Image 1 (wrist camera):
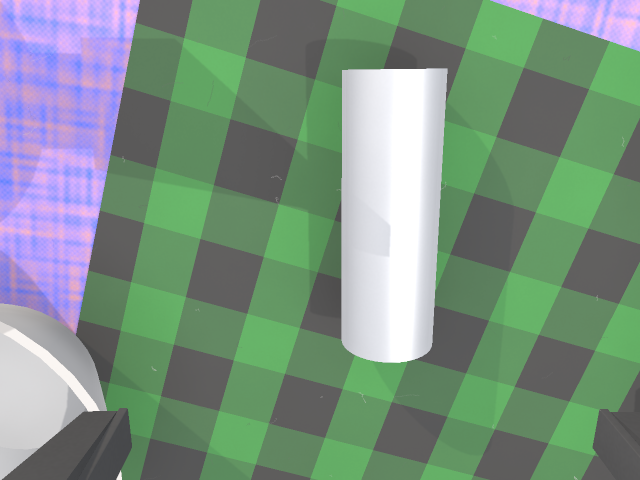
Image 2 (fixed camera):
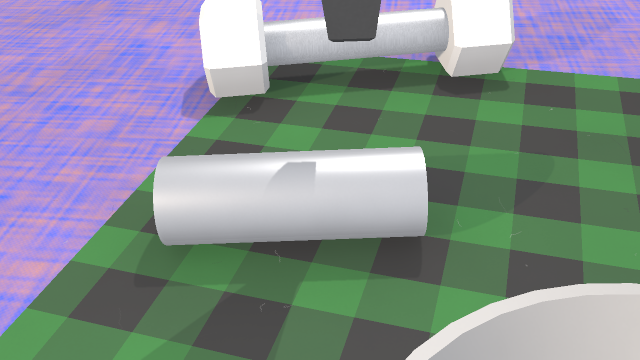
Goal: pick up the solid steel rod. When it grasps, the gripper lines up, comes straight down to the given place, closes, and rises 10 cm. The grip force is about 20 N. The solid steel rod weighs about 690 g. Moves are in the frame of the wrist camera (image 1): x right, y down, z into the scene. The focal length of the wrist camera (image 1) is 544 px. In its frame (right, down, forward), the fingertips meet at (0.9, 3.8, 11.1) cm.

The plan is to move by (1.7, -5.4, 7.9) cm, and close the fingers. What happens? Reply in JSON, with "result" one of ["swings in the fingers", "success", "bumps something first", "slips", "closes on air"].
{"result": "success"}
